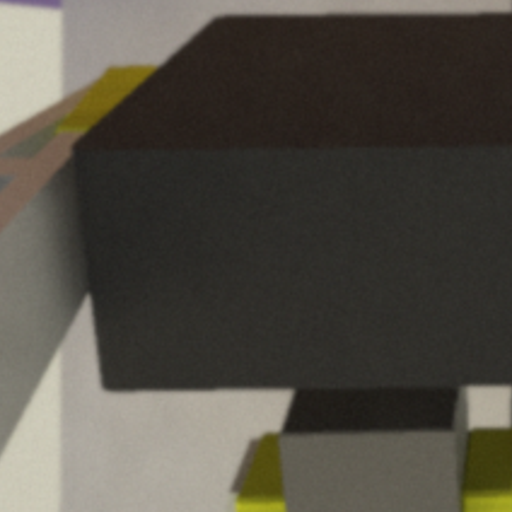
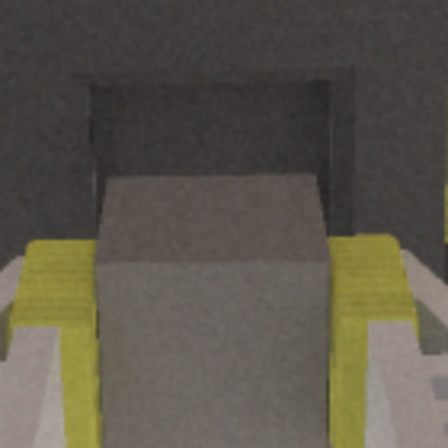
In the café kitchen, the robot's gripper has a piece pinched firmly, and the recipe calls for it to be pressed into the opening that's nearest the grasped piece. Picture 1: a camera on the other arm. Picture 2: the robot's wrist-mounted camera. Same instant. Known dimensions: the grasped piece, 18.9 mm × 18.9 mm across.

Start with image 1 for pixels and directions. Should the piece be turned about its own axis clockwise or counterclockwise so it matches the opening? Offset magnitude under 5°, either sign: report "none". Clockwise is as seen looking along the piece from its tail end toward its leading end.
none
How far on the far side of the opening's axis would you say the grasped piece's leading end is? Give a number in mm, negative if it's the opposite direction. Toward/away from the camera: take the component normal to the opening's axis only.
-1.9
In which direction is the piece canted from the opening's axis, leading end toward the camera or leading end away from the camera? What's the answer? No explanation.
toward
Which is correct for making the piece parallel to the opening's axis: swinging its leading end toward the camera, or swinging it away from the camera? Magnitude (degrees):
3° away
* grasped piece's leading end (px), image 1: [377, 383]
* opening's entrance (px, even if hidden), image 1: [372, 283]
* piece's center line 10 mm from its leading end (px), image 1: [382, 457]
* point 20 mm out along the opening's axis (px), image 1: [381, 438]
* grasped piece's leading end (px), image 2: [213, 271]
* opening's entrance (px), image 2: [213, 205]
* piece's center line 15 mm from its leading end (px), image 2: [213, 335]
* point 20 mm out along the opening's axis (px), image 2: [215, 290]
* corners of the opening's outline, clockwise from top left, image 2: [85, 93], [334, 86], [334, 311], [99, 317]
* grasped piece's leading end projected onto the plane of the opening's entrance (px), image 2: [212, 223]
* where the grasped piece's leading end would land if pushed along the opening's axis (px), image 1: [372, 291]
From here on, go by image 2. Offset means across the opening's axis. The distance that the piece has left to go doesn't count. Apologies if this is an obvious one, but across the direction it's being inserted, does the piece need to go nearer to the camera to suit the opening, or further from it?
nearer
